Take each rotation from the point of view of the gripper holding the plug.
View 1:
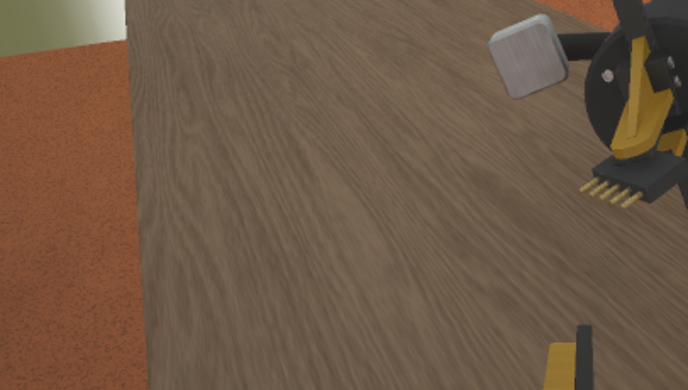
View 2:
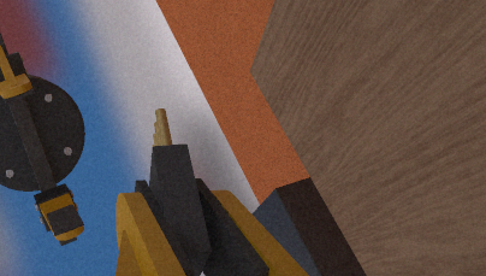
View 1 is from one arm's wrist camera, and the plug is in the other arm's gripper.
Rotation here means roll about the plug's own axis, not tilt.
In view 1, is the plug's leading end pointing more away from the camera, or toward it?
Toward
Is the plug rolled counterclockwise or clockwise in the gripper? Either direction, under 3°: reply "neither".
Counterclockwise
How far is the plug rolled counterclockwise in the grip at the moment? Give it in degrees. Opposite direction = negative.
9
